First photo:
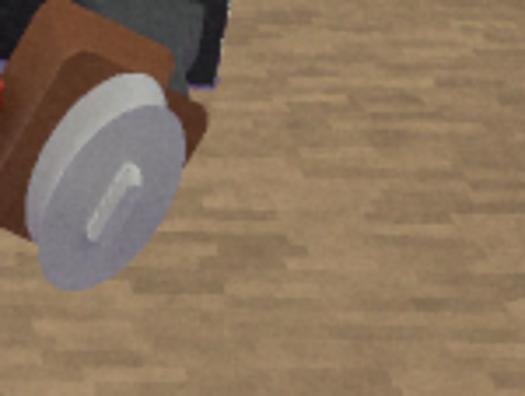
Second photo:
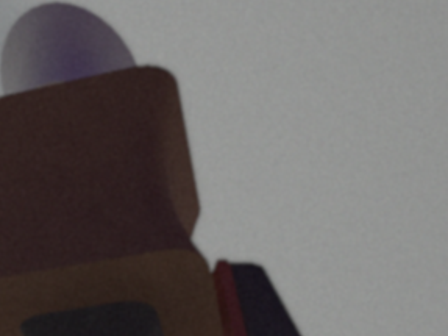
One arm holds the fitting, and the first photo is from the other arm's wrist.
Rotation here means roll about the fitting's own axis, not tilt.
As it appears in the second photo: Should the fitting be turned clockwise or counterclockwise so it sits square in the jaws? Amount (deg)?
18° clockwise

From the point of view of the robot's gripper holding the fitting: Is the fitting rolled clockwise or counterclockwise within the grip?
counterclockwise
